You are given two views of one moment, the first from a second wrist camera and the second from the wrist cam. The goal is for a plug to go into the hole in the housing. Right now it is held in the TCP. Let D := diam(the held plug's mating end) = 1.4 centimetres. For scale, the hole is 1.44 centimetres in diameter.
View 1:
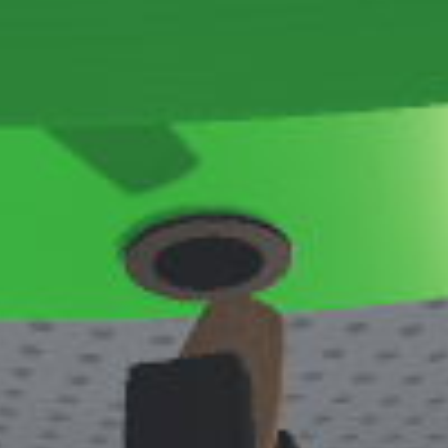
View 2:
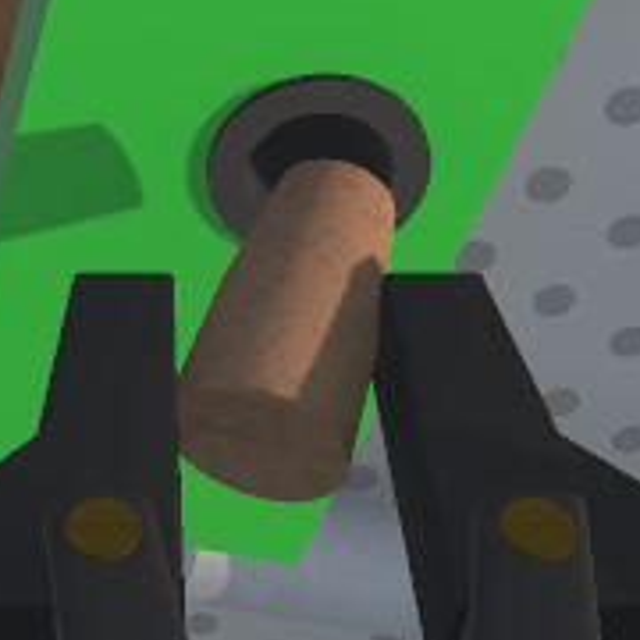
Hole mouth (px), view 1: (208, 264)
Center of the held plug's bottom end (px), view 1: (242, 324)
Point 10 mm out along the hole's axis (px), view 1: (211, 332)
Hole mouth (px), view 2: (319, 174)
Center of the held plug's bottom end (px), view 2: (336, 203)
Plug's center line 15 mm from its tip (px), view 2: (292, 330)
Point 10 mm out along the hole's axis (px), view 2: (331, 240)
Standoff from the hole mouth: 9.6 mm
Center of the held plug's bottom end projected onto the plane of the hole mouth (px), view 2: (323, 141)
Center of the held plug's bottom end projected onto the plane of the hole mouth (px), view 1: (238, 259)
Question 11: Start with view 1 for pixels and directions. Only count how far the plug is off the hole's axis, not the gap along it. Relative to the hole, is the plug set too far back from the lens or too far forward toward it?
Too far forward toward the lens, 0.8 mm.
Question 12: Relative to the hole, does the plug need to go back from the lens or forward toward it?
Back from the lens, 0.8 mm.
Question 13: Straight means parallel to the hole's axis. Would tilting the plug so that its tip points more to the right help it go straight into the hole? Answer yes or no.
no
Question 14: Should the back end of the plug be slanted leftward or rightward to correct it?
It should be slanted rightward.
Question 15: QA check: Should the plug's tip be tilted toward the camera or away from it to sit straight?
The tip should be tilted 17° toward the camera.
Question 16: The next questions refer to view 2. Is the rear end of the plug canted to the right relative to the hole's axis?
No
